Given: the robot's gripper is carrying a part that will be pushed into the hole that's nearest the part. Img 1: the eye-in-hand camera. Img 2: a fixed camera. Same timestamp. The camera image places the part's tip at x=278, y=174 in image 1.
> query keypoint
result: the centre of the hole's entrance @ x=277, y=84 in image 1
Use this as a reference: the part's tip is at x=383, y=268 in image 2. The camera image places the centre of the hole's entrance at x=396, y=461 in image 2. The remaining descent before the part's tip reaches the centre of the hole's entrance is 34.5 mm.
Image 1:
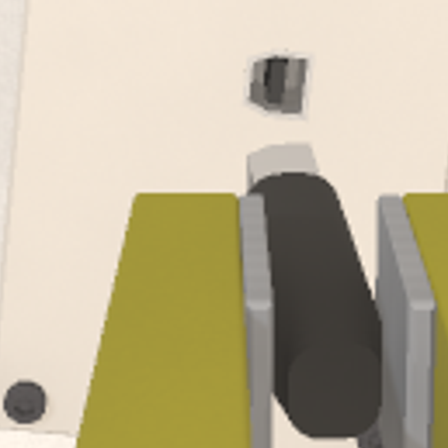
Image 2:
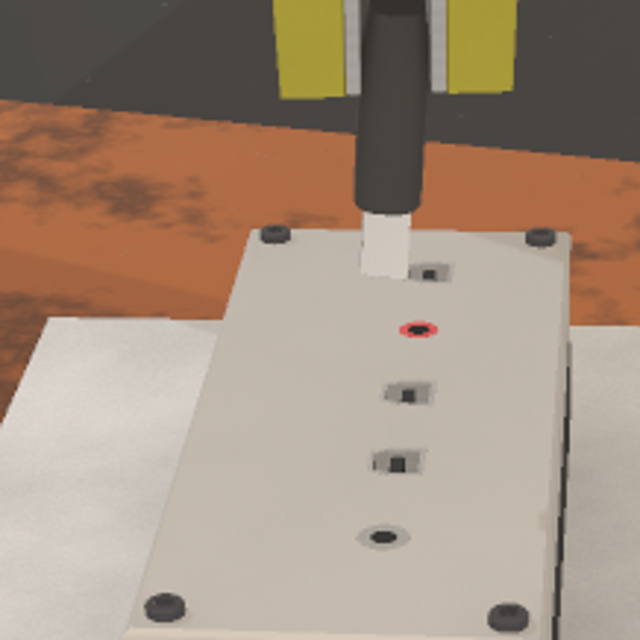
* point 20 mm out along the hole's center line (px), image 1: x=285, y=133
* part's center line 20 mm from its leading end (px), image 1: x=299, y=257
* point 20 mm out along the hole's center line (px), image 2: x=394, y=351
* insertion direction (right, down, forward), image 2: [0.04, 0.89, 0.46]
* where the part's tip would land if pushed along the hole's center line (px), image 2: x=386, y=461
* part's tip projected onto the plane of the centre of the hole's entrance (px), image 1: x=265, y=83
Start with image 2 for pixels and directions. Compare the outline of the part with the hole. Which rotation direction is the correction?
Clockwise
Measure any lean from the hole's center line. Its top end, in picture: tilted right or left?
right
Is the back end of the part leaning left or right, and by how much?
Right, 3.7°
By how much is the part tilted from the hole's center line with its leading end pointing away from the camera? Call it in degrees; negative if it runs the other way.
3.5
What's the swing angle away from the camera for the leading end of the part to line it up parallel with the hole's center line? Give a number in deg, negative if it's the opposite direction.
-3.5
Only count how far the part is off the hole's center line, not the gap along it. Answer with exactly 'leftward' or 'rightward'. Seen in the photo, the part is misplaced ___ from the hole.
leftward
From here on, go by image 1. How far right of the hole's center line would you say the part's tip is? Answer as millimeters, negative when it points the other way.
-2
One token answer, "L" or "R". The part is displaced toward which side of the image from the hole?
L
